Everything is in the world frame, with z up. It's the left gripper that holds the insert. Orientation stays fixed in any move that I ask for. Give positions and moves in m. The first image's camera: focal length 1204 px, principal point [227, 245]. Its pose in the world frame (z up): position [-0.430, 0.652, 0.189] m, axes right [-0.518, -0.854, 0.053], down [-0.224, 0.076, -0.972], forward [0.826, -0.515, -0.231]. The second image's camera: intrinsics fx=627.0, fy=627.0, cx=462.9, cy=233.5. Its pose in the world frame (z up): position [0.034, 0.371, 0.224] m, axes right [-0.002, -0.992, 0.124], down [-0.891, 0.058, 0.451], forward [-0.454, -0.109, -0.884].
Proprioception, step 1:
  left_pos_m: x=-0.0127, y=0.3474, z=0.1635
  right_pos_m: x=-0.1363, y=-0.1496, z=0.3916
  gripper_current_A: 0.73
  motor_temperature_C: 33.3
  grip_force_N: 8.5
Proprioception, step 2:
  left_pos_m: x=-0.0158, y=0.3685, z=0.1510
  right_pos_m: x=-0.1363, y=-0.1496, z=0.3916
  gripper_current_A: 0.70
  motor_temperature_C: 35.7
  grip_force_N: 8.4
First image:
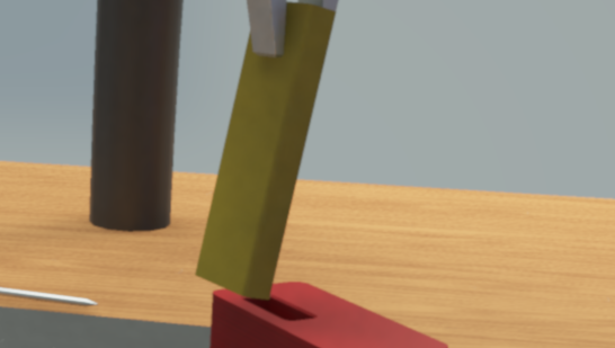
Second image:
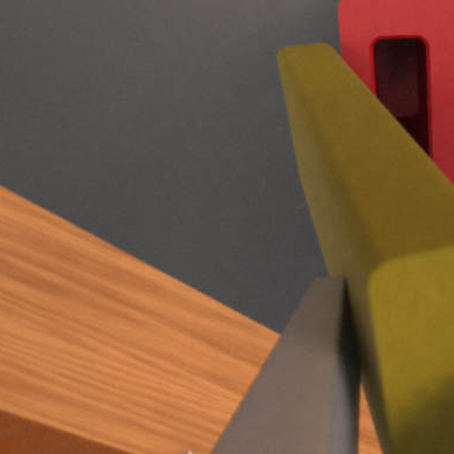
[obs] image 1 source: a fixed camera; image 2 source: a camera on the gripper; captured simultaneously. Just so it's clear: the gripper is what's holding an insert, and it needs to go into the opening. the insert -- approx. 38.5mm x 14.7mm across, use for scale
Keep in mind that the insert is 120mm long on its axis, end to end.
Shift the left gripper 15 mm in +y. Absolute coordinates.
x=-0.0158, y=0.3835, z=0.1510
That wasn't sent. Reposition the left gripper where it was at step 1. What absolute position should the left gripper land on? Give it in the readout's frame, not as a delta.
x=-0.0127, y=0.3474, z=0.1635
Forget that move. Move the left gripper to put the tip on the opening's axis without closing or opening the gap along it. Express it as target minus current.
x=-0.0012, y=-0.0237, z=0.0000
